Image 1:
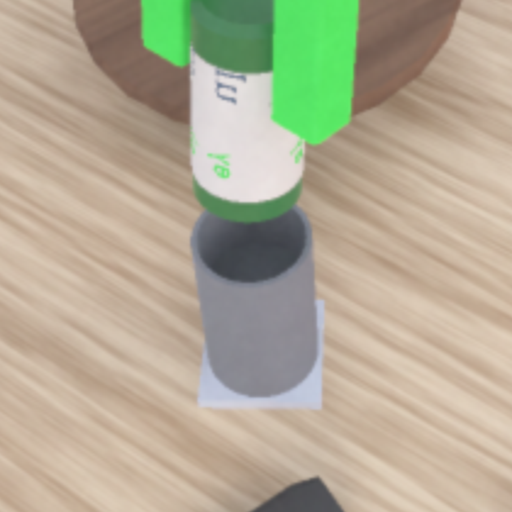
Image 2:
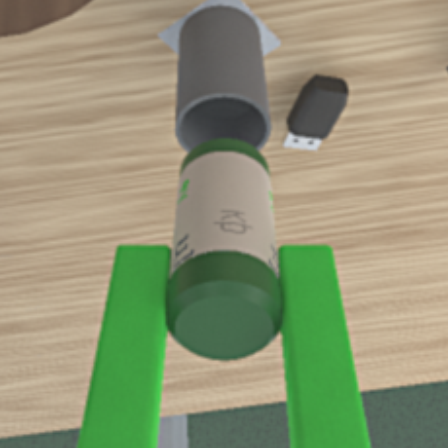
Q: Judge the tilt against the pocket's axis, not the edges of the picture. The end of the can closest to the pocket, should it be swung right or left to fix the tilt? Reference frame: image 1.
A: It should be swung right.

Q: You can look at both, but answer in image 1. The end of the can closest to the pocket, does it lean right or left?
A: It leans left.

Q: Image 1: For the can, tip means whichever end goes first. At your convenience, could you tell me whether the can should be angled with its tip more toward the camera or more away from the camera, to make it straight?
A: Away
